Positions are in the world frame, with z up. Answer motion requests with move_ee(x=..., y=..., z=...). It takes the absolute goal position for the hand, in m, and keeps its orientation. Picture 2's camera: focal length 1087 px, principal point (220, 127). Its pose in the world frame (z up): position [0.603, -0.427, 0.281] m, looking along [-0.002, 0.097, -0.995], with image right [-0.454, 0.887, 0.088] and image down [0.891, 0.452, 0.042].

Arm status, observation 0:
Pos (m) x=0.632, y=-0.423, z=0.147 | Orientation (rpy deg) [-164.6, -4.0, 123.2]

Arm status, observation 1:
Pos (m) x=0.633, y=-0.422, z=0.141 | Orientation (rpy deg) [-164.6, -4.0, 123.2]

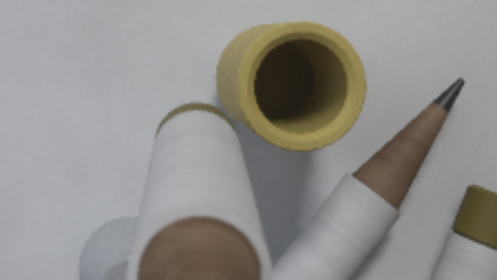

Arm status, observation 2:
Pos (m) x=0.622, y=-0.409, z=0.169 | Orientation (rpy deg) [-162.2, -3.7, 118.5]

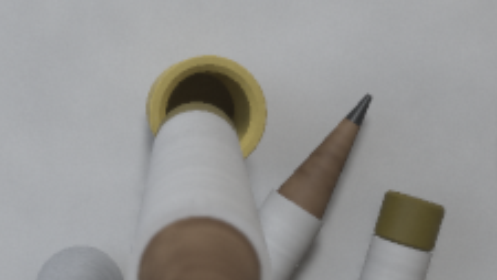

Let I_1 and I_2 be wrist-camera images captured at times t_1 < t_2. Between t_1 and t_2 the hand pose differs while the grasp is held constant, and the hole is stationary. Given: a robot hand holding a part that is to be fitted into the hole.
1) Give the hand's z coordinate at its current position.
0.169 m

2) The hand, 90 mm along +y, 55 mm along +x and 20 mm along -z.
move_ee(x=0.677, y=-0.319, z=0.149)

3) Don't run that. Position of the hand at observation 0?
x=0.632, y=-0.423, z=0.147
